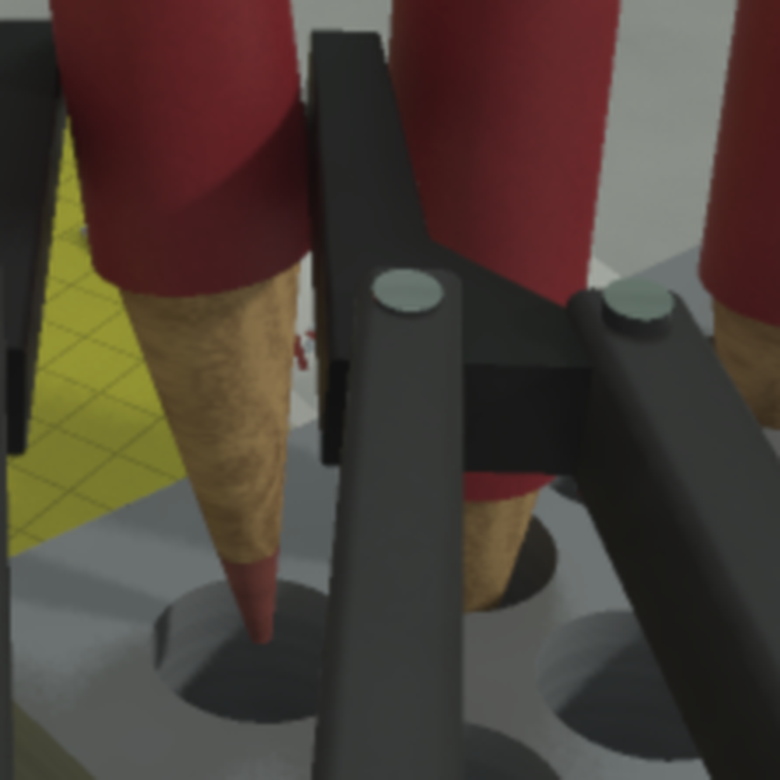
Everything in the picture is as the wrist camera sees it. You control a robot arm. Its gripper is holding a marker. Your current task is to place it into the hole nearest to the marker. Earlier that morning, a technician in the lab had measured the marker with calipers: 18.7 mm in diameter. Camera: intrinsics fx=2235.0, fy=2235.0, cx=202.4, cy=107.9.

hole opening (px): [260, 647]
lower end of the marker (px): [261, 637]
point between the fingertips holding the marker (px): [187, 73]
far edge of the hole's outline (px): [263, 577]
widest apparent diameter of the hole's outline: 221 px
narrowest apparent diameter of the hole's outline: 145 px
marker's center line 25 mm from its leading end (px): [225, 388]
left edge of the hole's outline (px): [149, 640]
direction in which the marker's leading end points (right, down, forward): [0.13, 0.92, 0.37]
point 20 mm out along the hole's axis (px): [269, 458]
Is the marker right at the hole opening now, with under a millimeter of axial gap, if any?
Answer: yes
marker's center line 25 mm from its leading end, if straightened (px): [272, 398]
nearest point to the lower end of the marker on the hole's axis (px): [260, 644]
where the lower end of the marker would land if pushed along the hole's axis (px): [260, 640]
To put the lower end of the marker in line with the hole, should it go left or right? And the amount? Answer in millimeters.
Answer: 0.0 mm
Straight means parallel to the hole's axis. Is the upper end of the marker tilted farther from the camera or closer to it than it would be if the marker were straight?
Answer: farther
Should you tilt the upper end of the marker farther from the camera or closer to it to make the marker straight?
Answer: closer
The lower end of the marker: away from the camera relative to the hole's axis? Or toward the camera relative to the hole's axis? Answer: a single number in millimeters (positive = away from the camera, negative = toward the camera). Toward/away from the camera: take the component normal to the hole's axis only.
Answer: 0.9
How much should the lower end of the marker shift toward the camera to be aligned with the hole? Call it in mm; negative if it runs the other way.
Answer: 0.9
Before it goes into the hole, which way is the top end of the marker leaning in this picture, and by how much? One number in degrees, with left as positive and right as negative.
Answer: 9°
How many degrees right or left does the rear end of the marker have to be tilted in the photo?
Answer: 9° right.
